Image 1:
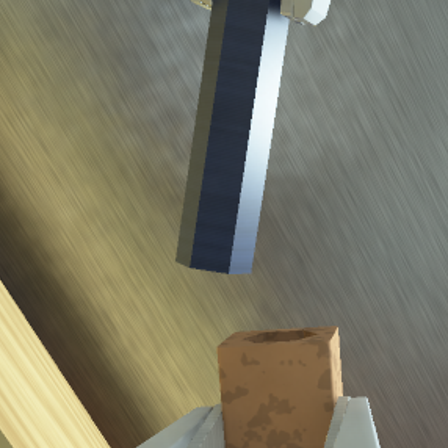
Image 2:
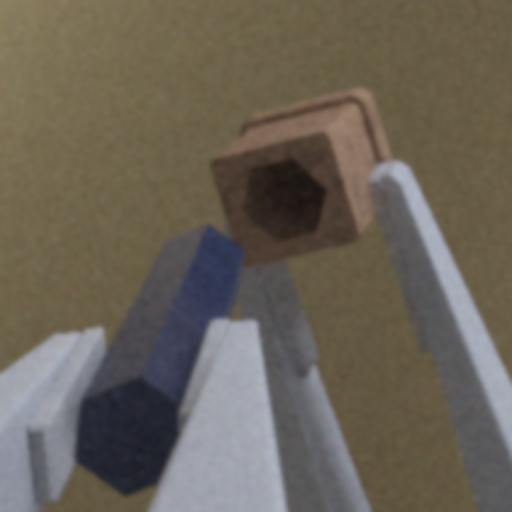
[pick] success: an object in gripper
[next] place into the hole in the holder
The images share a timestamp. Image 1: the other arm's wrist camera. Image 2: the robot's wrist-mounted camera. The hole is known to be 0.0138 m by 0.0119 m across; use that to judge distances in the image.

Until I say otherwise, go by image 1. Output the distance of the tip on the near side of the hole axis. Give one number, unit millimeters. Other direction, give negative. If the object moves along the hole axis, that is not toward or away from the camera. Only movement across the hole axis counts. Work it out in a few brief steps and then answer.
Image 1: tip at (213, 267), hole at (280, 336)
Image 2: tip at (202, 266), hole at (284, 200)
Let g be the gap along the axis, d the offset away from image 1's camera, and s the offset to the right in image 1
s ≈ -10.6 mm
In image 1 it looks 12.9 mm out along the axis: 0.99 g + 0.15 d = 12.9
In image 2 it looks -1.9 mm across the axis (right is positive): -0.94 d + 0.34 s = -1.9
Solving: g = 13.3 mm, d = -1.8 mm
Answer: +1.8

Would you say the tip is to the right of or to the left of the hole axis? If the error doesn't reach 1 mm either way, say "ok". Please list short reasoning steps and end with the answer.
Tip at (213, 267), hole at (280, 336)
Gap along the axis ≈ 13.3 mm
Pushed straight in, it lands at (219, 343)
Its miss has a component of 61.1 px left
Scale that way ≈ 5.77 px/mm
Offset = 61.1 / 5.77 = 10.6 mm
Answer: Left

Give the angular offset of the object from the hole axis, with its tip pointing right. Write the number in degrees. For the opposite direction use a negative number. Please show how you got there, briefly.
Tip at (213, 267)
30 mm back along its center line: (238, 95)
If it were straight, that would be at (199, 92)
The difference has a component of 39.5 px right
At about 6.03 px/mm, that's 39.5 / 6.03 = 6.6 mm
Its rear end leans asin(6.6 / 30) = 13° that way, so its tip points left
Answer: -13
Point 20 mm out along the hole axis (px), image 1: (271, 225)
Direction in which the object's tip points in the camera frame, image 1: [-0.17, 0.98, 0.10]
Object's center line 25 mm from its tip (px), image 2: (181, 318)
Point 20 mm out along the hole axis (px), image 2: (245, 240)
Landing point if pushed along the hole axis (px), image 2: (230, 238)

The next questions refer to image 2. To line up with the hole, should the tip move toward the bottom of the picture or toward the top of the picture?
Up

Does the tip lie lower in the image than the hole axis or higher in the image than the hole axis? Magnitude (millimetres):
6.4 mm lower
